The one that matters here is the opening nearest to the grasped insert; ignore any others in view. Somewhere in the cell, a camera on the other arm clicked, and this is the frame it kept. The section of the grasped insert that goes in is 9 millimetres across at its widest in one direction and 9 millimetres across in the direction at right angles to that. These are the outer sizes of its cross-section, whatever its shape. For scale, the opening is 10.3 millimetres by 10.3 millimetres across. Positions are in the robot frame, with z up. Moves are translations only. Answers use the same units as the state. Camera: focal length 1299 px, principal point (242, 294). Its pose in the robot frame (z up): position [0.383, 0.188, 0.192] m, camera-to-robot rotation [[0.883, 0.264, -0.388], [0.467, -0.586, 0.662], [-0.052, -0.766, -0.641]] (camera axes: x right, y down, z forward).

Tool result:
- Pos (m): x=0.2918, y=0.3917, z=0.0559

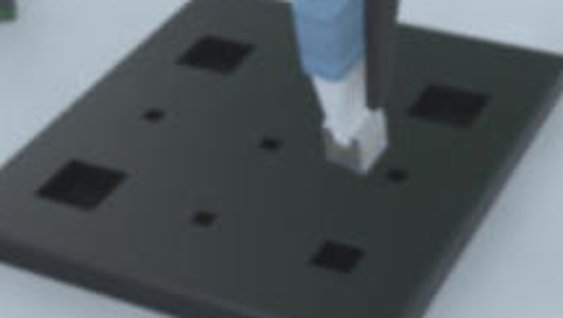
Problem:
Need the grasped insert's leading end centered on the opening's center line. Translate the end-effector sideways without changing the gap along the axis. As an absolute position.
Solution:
x=0.2871, y=0.3916, z=0.0559
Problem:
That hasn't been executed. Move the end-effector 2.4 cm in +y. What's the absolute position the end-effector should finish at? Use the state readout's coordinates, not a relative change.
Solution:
x=0.2918, y=0.4157, z=0.0559
